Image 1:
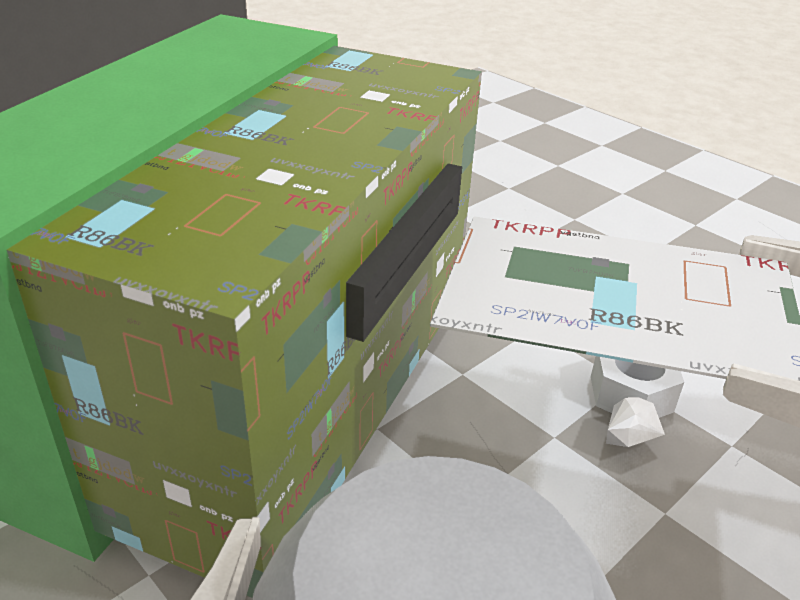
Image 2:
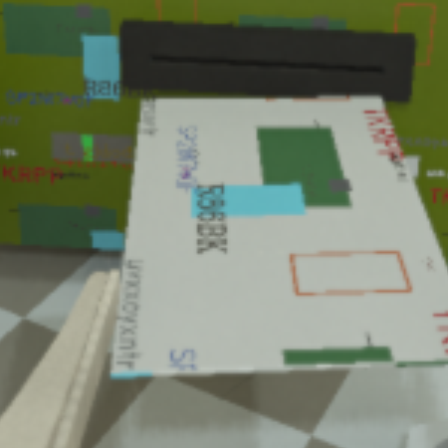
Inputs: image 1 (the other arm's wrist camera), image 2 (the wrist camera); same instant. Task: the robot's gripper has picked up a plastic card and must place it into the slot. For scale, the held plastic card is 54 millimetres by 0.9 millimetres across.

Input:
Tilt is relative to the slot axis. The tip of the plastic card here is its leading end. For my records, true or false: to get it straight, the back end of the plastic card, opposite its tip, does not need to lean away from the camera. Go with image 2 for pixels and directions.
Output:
False

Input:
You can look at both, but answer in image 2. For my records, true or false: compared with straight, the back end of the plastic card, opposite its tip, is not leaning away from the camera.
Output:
True

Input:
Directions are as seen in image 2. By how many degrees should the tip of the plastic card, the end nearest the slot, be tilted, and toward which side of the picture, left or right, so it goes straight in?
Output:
7° to the right

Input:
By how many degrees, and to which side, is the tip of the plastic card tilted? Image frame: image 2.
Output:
7° to the left

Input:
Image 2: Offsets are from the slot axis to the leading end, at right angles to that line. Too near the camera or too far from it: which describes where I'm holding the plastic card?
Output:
Too far from it.

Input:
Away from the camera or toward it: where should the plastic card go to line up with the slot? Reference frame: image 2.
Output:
Toward it

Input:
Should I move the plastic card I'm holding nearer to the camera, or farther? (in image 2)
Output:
I should move it nearer.
